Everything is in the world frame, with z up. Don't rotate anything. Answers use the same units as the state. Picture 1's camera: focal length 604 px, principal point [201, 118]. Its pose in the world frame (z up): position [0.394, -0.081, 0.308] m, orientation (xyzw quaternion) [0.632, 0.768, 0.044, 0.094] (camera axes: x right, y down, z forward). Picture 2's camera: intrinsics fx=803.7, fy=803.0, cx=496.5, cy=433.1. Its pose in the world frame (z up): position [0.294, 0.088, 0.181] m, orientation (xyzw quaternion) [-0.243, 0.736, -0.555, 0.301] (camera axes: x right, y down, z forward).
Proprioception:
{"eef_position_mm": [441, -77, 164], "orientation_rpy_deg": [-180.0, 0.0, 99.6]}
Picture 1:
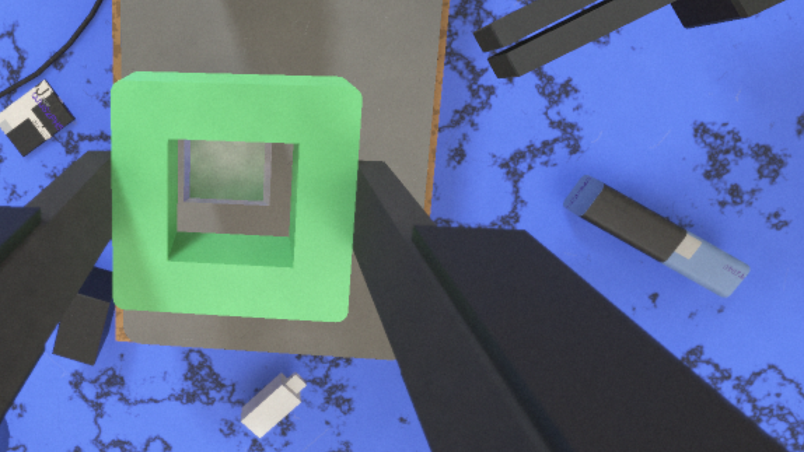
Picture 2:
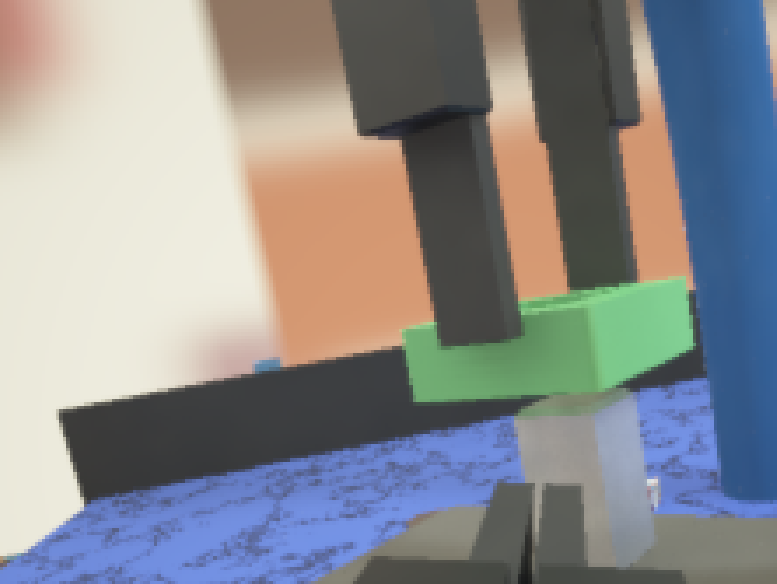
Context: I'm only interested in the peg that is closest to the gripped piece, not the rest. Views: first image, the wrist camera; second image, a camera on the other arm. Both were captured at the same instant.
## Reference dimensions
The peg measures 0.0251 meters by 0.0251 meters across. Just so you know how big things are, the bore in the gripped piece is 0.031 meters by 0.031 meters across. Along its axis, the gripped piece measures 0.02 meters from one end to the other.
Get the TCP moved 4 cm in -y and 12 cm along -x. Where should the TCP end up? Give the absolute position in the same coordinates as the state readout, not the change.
[321, -117, 164]
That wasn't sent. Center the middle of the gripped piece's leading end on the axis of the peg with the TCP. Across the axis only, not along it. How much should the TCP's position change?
[-2, -3, 0]
